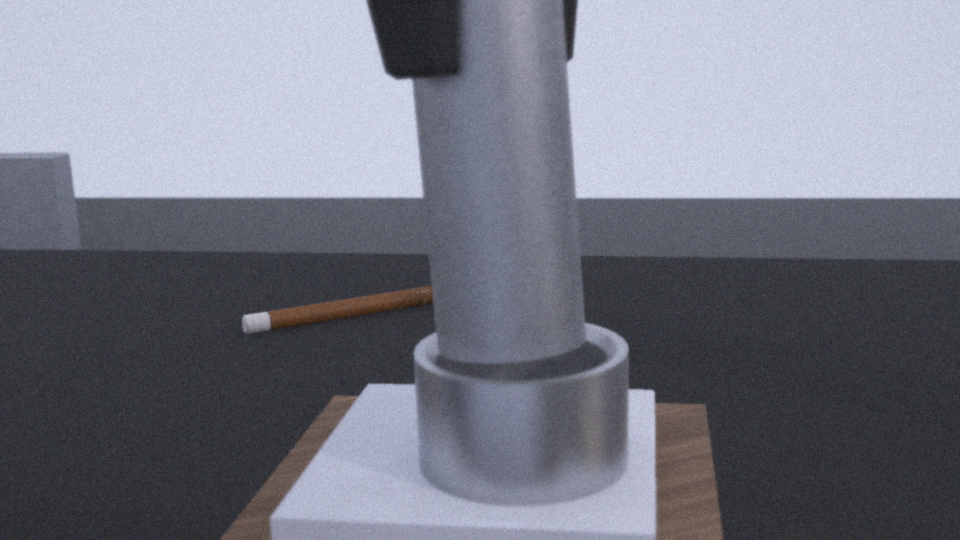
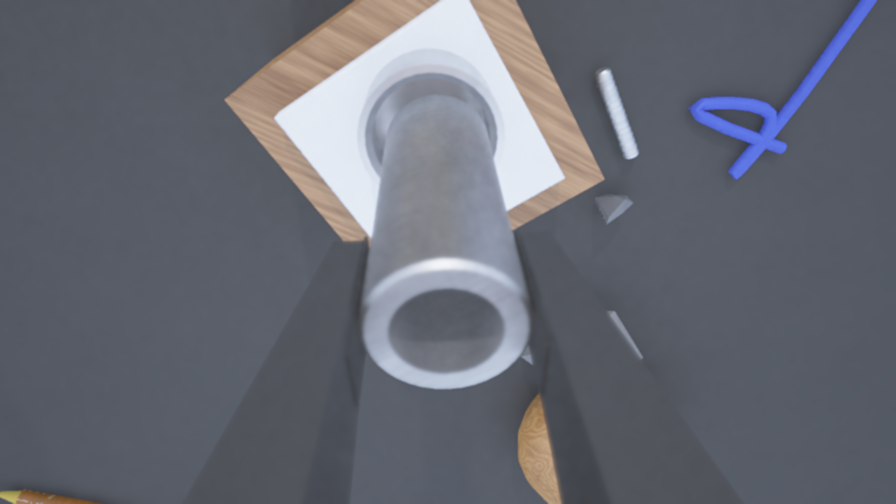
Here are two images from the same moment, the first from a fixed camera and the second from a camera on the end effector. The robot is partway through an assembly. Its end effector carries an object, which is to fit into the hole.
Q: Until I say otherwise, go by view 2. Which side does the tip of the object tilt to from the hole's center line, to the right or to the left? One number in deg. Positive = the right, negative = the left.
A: +1
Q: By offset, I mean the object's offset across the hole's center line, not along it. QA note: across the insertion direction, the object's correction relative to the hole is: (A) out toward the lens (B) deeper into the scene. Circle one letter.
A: A
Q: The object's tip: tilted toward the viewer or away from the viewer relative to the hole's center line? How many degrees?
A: Toward, 5°
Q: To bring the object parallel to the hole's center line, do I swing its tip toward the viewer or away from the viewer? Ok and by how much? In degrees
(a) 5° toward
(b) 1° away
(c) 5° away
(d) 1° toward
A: c
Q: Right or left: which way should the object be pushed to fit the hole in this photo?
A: It should be pushed to the left.
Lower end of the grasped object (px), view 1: (511, 342)
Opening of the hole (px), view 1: (520, 347)
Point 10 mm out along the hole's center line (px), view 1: (519, 299)
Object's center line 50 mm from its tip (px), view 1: (490, 85)
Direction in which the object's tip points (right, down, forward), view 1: [0.09, 0.98, 0.18]
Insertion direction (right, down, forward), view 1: [0.03, 0.97, 0.24]
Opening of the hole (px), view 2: (431, 141)
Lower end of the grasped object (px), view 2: (437, 145)
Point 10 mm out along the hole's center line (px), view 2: (432, 153)
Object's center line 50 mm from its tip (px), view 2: (442, 245)
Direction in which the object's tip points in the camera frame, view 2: [-0.04, -0.58, 0.82]
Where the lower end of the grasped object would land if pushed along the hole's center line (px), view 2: (437, 144)
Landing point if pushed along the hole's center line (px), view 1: (512, 349)
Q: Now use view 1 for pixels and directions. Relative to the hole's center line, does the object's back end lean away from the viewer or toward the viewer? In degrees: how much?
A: Away, 4°
